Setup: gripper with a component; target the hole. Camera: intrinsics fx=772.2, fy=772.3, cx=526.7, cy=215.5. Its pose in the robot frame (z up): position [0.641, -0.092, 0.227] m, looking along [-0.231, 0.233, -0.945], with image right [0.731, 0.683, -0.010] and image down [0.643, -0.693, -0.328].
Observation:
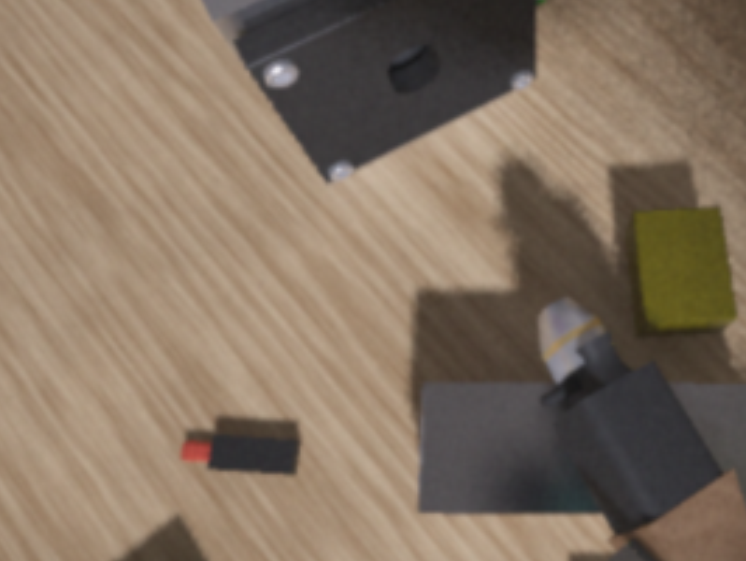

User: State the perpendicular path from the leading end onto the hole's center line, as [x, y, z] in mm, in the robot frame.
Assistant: [-0.4, -1.3, 10.0]
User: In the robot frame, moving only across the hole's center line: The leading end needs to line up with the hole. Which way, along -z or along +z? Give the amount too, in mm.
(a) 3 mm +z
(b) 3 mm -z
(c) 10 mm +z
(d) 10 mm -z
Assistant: c
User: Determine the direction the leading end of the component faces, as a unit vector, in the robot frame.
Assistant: [-0.95, 0.30, -0.01]
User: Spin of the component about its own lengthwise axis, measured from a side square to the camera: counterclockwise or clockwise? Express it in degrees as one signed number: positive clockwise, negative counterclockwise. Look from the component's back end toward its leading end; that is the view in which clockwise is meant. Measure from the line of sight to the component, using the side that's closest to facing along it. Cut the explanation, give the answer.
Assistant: 25
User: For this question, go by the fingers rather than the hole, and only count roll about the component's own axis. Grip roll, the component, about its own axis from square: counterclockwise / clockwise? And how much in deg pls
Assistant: counterclockwise, 24 deg
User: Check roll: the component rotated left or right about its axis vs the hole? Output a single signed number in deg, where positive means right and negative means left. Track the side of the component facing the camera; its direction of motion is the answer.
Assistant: 18
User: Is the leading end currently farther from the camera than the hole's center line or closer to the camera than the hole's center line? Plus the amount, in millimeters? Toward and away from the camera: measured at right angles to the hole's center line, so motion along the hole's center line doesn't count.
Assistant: farther, 10 mm
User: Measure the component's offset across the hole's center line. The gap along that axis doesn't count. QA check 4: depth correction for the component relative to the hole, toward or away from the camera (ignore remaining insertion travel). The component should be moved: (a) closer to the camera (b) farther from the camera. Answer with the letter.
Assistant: a
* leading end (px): (552, 308)
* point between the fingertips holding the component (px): (665, 515)
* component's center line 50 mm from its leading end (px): (670, 509)
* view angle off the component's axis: 79 deg
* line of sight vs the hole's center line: 60 deg
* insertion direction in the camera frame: [-0.49, -0.82, 0.29]
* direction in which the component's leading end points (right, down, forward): [-0.49, -0.82, 0.30]
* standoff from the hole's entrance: 66 mm
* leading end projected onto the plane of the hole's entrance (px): (425, 87)
